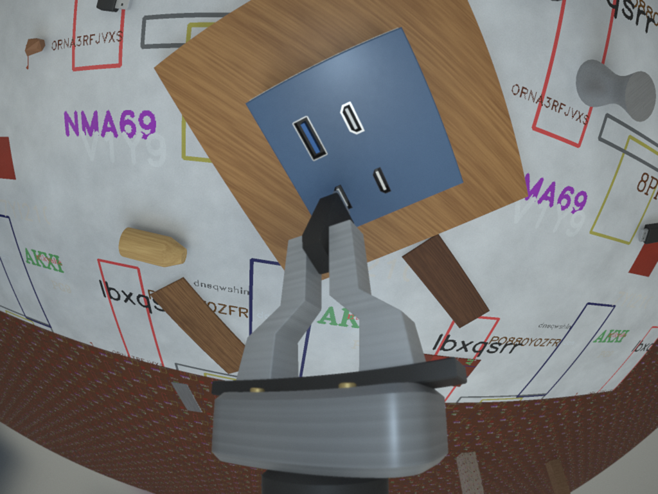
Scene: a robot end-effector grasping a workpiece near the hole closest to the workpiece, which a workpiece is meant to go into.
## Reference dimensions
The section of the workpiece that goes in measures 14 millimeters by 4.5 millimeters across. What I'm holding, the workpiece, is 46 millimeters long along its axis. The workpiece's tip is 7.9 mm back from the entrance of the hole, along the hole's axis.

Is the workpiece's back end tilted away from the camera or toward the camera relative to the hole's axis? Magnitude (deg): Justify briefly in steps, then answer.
Tip at x=340, y=202
30 mm back along its center line: x=328, y=235
If it were straight, that would be at x=340, y=231
The difference has a component of 5.0 px away from the camera
At about 2.02 px/mm, that's 5.0 / 2.02 = 2.5 mm
Its back end leans asin(2.5 / 30) = 5° that way, so its tip points toward the camera
Answer: away, 5 degrees

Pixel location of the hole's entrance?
x=342, y=198

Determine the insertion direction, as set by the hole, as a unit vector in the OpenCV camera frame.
[0.03, -0.53, 0.85]

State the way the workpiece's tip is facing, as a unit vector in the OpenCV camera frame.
[0.21, -0.59, 0.78]

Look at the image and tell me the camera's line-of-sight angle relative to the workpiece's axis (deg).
31 degrees

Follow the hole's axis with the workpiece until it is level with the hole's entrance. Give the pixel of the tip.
x=340, y=196

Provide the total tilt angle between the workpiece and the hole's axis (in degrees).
12 degrees
